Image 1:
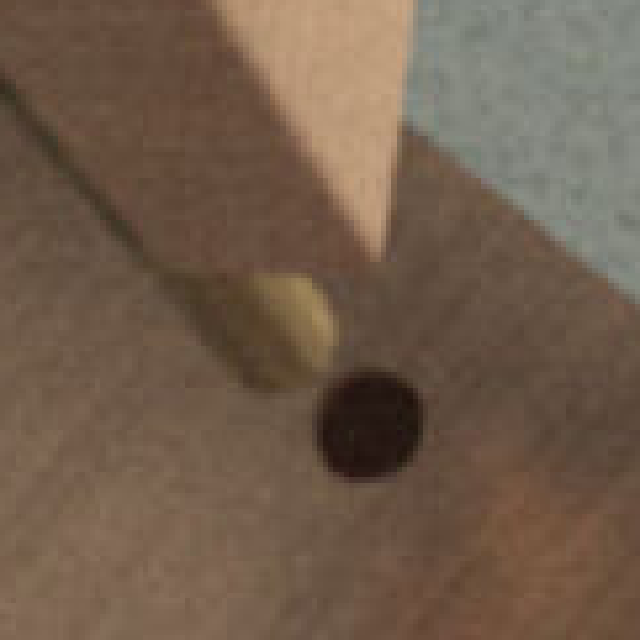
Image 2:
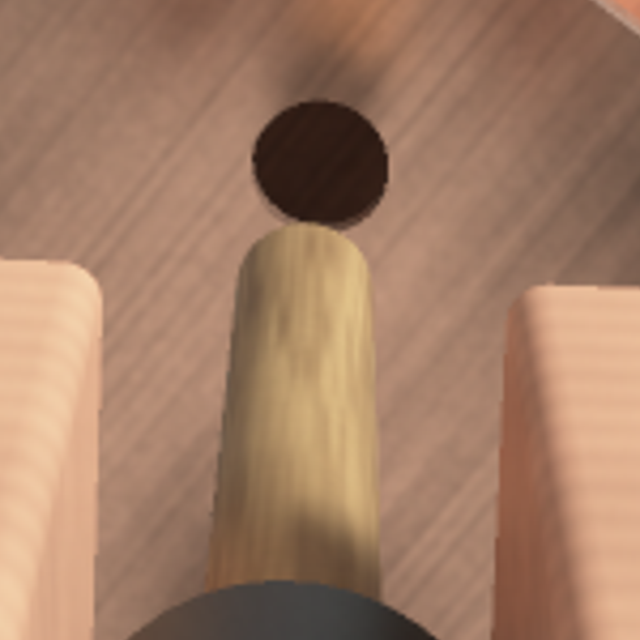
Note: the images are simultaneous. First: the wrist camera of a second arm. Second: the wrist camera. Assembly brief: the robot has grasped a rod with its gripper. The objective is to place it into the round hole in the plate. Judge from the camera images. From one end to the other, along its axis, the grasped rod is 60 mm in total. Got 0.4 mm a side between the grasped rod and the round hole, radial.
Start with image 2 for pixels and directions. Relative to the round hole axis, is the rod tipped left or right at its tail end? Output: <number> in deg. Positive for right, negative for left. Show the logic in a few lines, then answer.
Tip at (304, 289)
30 mm back along its center line: (294, 541)
If it were straight, that would be at (270, 553)
The difference has a component of 22.2 px right
At about 28.43 px/mm, that's 22.2 / 28.43 = 0.8 mm
Its tail end leans asin(0.8 / 30) = 2° that way, so its tip points left
Answer: 2

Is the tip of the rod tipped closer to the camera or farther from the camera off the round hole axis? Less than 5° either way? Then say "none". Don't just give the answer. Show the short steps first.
If it were straight, the rod would be seen about 18° from end-on
It's seen about 17° from end-on
Its tail end leans 18 - 17 = 1° closer to the camera, so its tip points farther from the camera
Answer: none
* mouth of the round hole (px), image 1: (366, 425)
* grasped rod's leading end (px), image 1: (277, 338)
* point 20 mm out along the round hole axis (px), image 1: (263, 309)
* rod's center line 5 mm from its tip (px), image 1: (251, 305)
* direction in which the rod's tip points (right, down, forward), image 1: [0.22, 0.18, 0.96]
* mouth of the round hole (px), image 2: (319, 167)
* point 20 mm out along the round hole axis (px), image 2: (303, 296)
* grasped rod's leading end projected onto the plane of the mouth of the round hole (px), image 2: (318, 180)
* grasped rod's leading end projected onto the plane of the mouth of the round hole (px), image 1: (364, 435)
